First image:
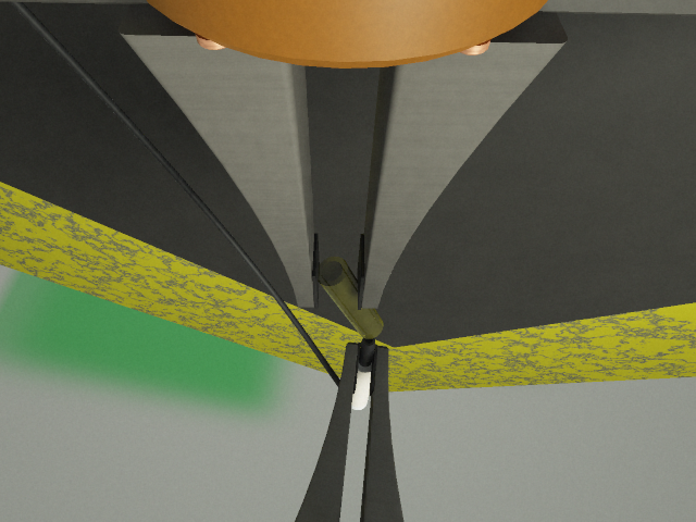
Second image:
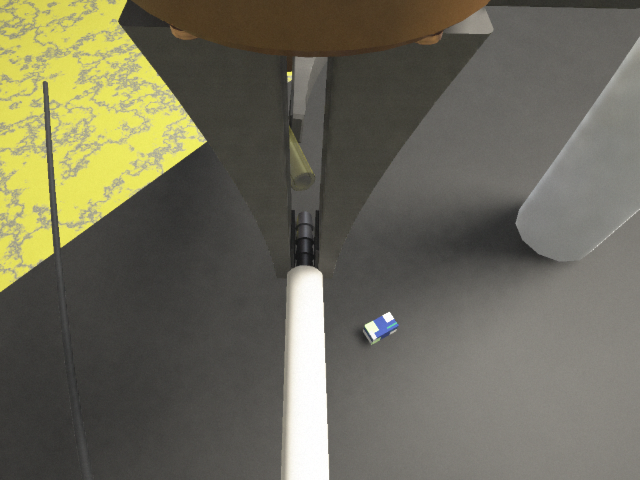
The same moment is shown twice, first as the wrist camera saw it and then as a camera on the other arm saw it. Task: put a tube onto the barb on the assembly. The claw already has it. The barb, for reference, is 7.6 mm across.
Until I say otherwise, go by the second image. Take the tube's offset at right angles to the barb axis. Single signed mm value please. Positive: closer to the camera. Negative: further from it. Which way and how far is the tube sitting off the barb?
1

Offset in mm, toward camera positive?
1 mm

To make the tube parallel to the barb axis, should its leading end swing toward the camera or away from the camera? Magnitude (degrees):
Toward, 2.3°

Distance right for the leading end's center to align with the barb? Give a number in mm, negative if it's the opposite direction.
1

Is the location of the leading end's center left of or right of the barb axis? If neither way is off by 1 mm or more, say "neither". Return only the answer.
neither

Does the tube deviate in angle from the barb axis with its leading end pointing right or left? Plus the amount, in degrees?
Right, 19.5°
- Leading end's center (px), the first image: x=370, y=326
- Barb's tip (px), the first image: x=368, y=339
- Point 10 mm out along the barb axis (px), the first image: x=370, y=331
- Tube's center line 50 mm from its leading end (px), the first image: x=332, y=272
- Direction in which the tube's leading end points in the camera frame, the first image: [0.32, 0.50, 0.80]
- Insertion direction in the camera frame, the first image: [-0.01, 0.52, 0.85]
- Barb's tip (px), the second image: x=304, y=216
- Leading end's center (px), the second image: x=303, y=182
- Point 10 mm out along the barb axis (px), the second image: x=304, y=199
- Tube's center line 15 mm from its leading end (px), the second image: x=292, y=160
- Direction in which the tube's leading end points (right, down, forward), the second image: [0.34, 0.77, -0.53]
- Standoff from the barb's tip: 19 mm
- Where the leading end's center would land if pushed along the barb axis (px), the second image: x=303, y=213
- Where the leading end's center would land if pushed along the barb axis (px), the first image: x=367, y=342

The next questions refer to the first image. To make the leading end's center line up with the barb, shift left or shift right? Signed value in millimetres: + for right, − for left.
0

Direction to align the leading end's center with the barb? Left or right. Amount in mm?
0 mm
